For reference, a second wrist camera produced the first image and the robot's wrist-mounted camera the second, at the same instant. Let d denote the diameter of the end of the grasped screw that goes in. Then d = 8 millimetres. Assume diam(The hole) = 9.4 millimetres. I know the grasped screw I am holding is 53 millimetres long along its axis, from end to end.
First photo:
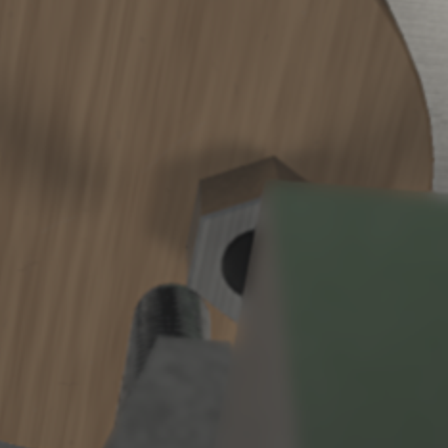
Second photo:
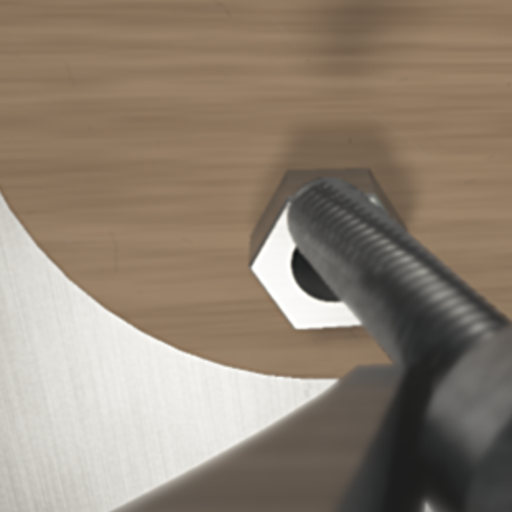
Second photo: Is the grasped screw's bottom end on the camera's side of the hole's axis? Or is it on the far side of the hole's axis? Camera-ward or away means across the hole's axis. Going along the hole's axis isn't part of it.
camera's side
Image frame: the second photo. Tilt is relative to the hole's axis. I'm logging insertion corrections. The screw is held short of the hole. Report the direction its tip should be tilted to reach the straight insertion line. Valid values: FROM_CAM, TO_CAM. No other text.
TO_CAM
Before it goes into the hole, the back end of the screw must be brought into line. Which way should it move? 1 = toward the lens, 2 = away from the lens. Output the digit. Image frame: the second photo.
2
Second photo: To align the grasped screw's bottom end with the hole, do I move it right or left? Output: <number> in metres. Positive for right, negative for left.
+0.0003
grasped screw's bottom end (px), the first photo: (171, 318)
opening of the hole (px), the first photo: (263, 265)
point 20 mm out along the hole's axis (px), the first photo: (275, 375)
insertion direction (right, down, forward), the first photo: [0.00, -0.36, 0.93]
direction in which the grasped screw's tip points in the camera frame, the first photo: [0.02, -0.12, 0.99]
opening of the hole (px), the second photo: (334, 264)
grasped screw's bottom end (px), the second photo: (325, 215)
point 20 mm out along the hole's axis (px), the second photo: (344, 350)
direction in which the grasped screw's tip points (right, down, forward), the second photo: [-0.43, -0.32, 0.85]
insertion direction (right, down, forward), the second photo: [-0.20, -0.39, 0.90]
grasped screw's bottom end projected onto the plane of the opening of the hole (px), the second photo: (321, 176)
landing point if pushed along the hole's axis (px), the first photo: (172, 259)
